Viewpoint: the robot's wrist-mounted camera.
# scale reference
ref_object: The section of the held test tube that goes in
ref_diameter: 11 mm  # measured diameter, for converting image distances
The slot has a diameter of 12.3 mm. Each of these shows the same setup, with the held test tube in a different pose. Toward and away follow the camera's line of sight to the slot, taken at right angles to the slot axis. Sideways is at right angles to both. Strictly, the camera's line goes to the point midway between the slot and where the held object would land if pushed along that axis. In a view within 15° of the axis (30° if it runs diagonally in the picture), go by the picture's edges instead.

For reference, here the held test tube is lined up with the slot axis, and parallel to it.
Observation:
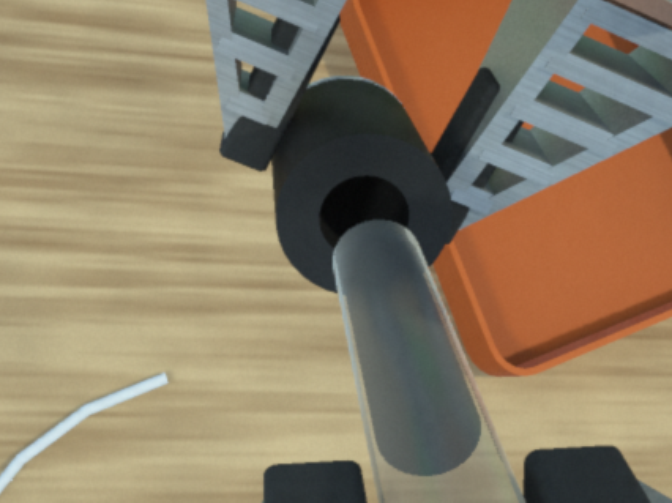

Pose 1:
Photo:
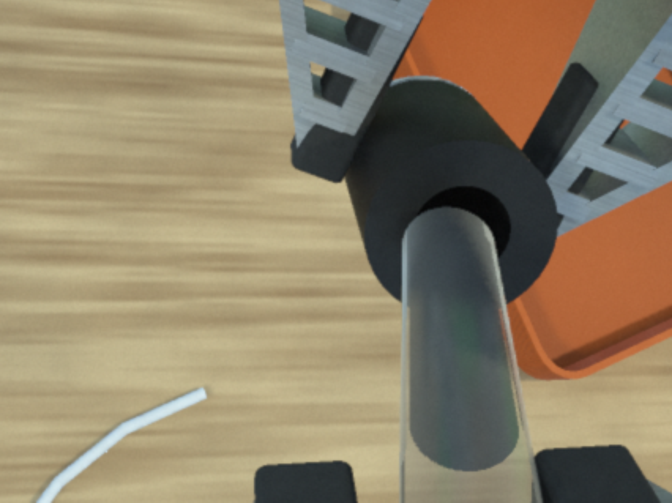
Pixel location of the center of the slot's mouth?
[461, 231]
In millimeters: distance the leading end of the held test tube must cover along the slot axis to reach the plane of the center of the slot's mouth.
1.4 mm

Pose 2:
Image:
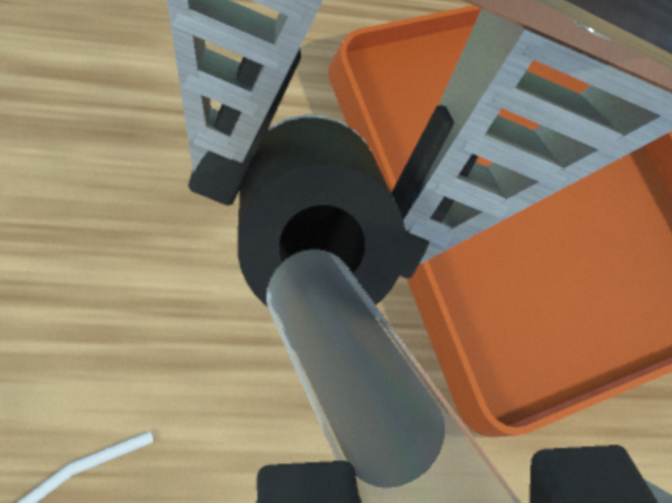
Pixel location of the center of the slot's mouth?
[322, 246]
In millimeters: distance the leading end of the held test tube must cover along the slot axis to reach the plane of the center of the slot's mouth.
14.8 mm

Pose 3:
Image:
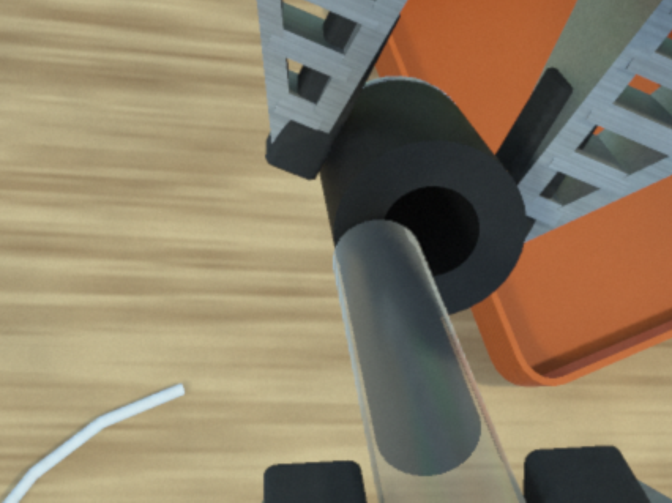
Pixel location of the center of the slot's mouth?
[430, 231]
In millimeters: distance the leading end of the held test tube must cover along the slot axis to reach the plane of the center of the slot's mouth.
1.1 mm

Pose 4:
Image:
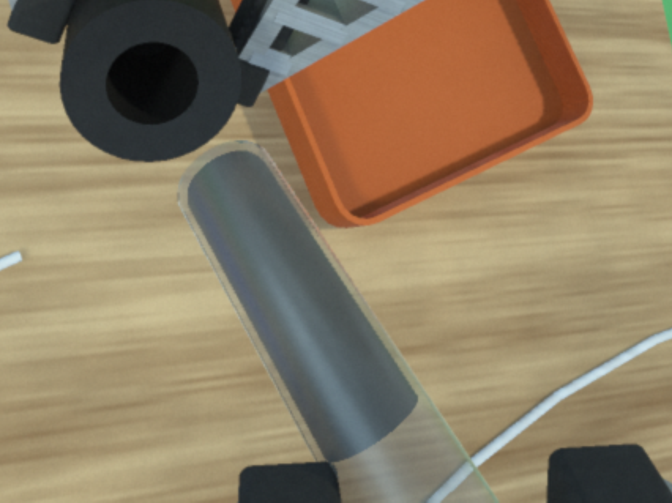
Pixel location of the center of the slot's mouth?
[152, 84]
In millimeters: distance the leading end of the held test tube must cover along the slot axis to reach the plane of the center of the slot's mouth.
23.9 mm

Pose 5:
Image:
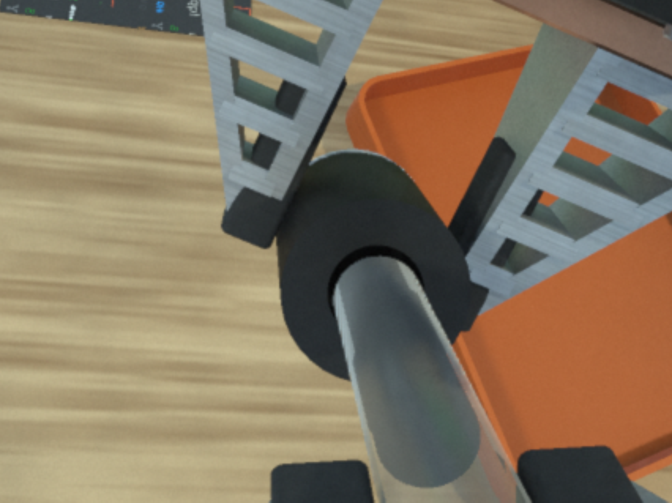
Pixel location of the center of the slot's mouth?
[376, 292]
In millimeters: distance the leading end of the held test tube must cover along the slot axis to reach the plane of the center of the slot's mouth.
1.1 mm

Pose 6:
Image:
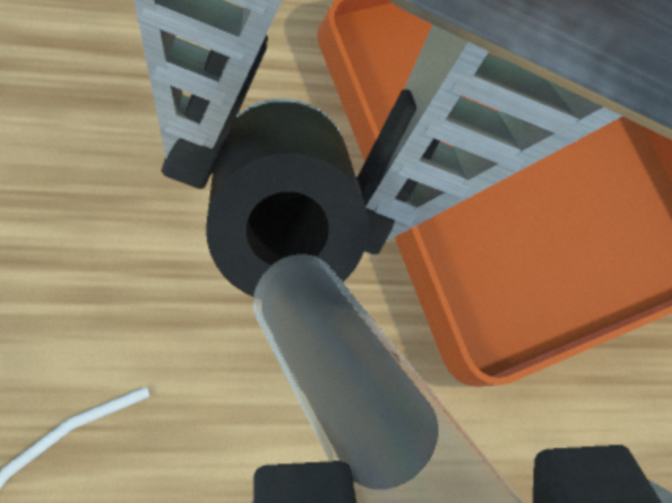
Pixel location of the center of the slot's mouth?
[287, 230]
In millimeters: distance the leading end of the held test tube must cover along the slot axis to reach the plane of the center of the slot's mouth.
20.2 mm

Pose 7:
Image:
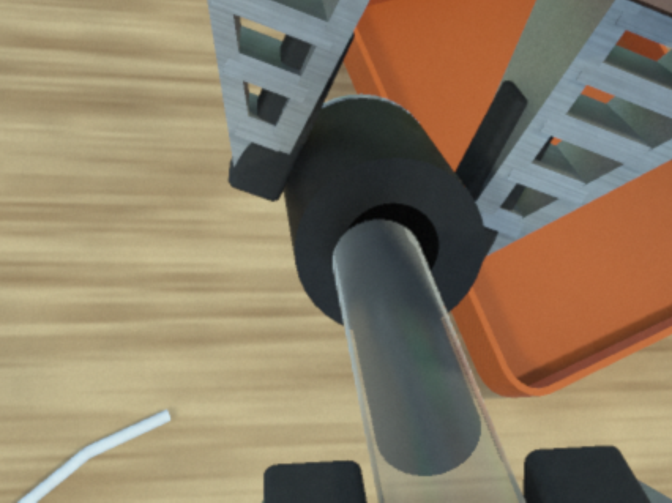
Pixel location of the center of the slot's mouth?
[390, 248]
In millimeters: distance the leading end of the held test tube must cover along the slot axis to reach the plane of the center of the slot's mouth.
1.6 mm
